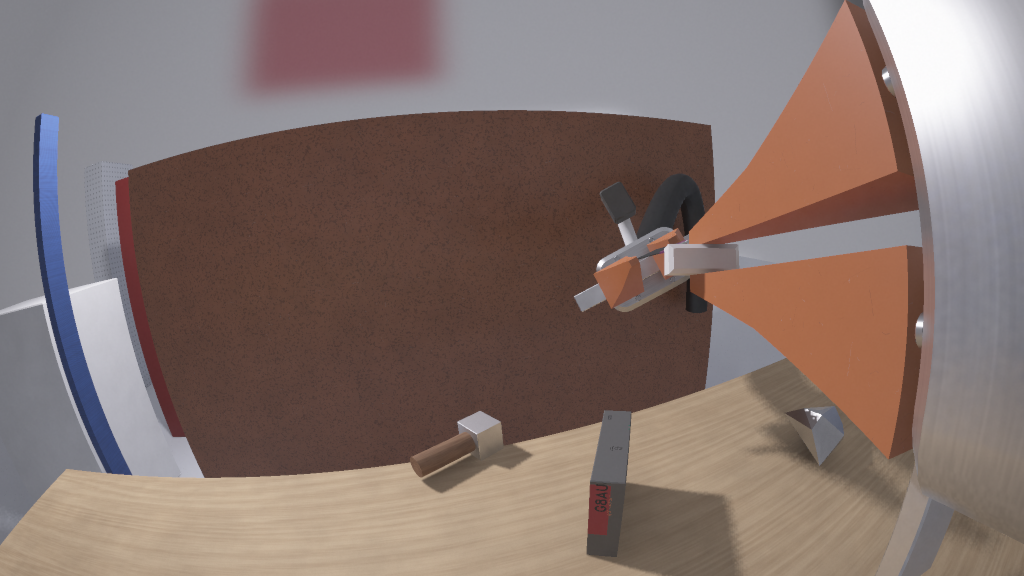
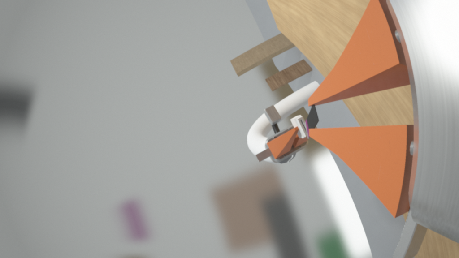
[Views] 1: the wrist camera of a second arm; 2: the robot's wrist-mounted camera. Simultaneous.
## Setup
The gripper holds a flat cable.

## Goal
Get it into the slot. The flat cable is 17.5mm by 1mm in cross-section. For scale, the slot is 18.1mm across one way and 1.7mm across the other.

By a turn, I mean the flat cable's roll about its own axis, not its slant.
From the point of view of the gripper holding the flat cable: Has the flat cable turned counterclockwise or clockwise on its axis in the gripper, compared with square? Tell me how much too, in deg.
counterclockwise, 6°

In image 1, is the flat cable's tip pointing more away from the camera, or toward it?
toward
